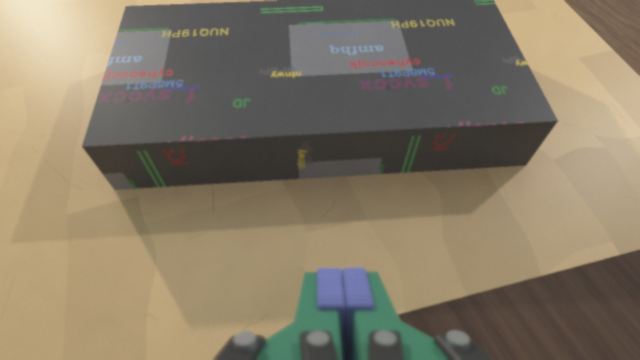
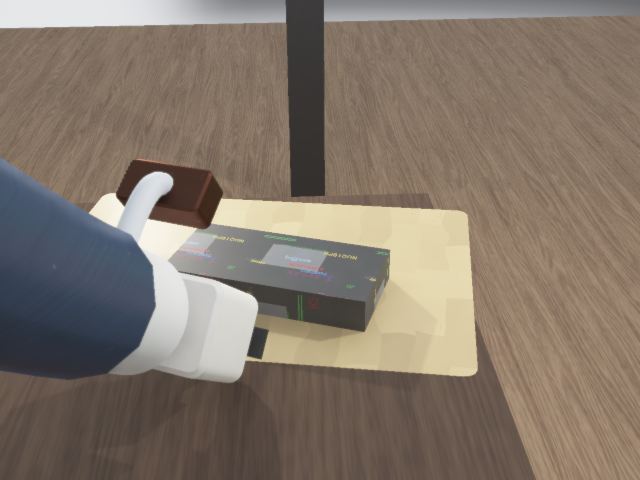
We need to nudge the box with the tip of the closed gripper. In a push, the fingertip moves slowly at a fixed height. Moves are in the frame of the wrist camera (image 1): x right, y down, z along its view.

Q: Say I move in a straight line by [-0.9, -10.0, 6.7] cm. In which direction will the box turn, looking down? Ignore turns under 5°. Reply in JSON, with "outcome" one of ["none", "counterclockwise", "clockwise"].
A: {"outcome": "none"}
